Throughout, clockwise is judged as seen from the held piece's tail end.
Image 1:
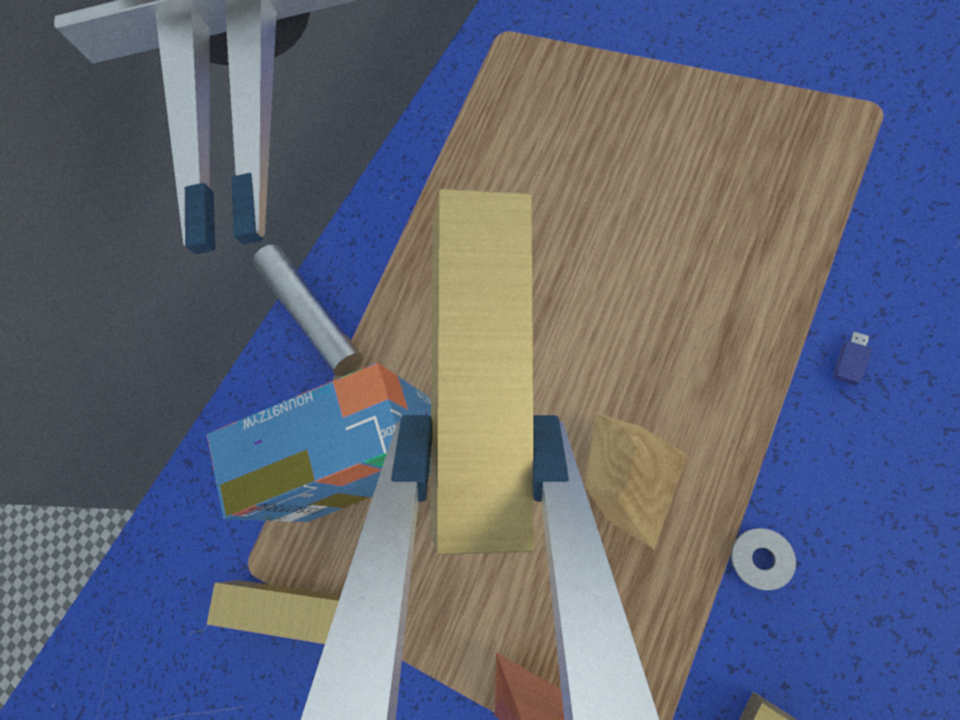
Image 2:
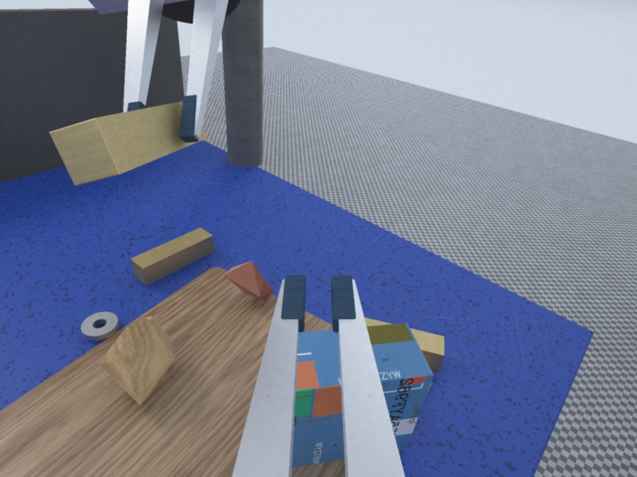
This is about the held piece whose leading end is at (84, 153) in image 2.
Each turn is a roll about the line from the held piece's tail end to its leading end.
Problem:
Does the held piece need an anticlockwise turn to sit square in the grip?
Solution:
Yes

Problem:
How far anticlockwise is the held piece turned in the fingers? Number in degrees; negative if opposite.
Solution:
-8.6
